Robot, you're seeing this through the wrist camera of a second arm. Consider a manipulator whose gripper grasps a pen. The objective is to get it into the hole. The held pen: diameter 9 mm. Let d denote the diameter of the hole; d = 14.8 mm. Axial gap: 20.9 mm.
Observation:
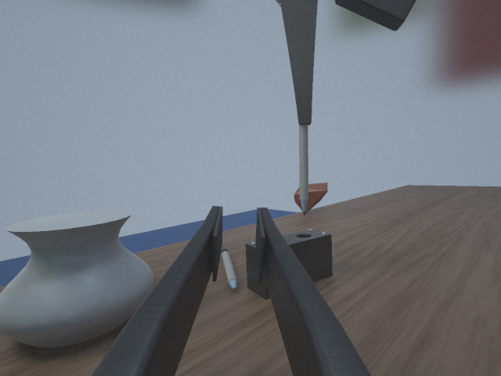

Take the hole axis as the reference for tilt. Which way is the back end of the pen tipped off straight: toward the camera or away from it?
The back end is tipped away from the camera.
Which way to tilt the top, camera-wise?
Toward the camera.
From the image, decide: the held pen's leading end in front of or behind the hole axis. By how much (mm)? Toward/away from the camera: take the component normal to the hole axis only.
Can't tell exactly from this view: somewhere between 7.0 mm in front and 10.0 mm behind. A closer look or another angle would help.
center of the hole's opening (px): (303, 235)
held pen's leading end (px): (304, 215)
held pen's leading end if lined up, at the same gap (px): (303, 215)
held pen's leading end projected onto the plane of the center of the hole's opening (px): (304, 235)
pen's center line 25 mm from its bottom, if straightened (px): (303, 190)
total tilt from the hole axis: 5.7°
